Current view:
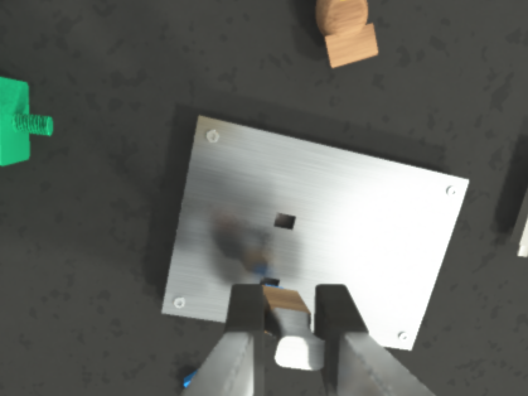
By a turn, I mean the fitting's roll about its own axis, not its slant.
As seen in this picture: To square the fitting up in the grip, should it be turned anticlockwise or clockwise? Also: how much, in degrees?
Anticlockwise, 13 degrees

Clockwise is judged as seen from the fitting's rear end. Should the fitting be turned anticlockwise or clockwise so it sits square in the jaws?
Anticlockwise
